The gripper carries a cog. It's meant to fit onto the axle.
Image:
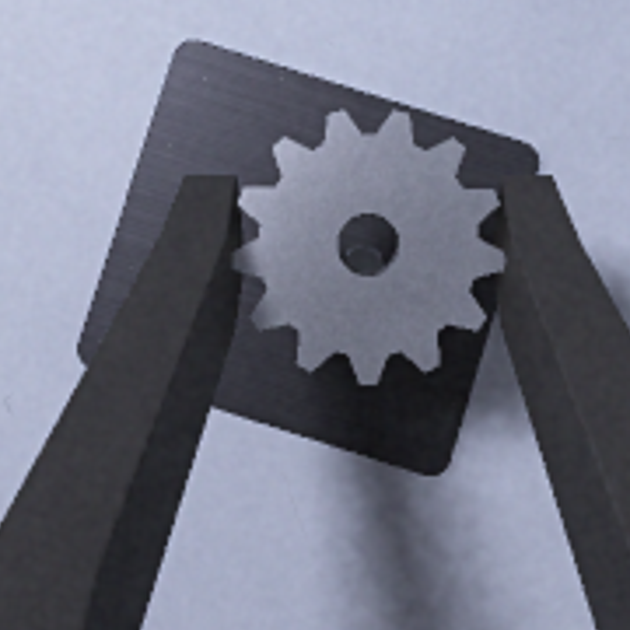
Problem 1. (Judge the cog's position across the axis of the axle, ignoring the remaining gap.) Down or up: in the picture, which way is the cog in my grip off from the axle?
up

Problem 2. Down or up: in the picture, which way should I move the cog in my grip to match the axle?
down

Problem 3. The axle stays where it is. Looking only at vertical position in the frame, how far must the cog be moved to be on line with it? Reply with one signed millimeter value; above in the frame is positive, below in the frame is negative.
-5.6 mm

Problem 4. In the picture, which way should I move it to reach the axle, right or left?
left

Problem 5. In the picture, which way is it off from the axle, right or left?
right

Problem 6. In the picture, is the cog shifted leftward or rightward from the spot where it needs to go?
It's shifted rightward.
